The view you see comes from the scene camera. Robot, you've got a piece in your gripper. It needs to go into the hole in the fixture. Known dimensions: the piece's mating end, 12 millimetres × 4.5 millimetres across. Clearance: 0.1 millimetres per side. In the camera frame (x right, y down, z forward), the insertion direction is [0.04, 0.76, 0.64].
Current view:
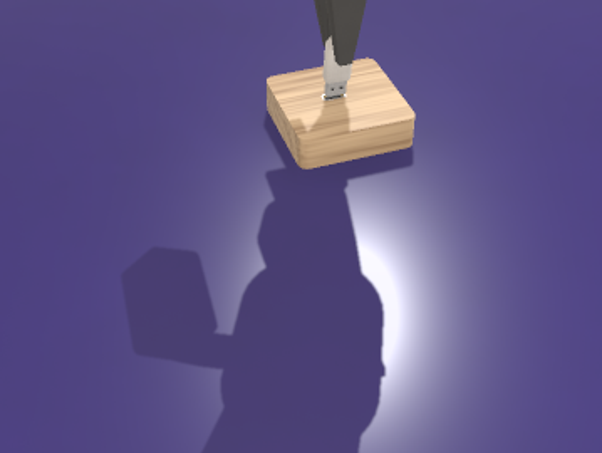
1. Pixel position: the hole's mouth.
(333, 96)
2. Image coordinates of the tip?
(334, 92)
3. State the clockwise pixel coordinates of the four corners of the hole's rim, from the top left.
(322, 95), (341, 91), (344, 96), (325, 100)
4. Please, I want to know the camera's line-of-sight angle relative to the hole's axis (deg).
56°
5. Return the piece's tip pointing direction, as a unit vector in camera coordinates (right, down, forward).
[0.00, 0.64, 0.77]
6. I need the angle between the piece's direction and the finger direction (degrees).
16°
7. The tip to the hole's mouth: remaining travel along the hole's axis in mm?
2 mm
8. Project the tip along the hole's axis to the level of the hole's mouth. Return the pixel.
(334, 95)
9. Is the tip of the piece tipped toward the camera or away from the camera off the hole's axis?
Away
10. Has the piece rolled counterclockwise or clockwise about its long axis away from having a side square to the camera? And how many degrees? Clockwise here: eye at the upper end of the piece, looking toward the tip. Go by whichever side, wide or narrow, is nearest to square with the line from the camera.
Can't tell exactly from this view: probably between 12° counterclockwise and 46° counterclockwise. A closer look or another angle would help.
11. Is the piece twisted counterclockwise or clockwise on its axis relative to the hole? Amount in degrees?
Can't tell exactly from this view: somewhere between 6° clockwise and 28° counterclockwise. I'd look again from closer, or from another side.
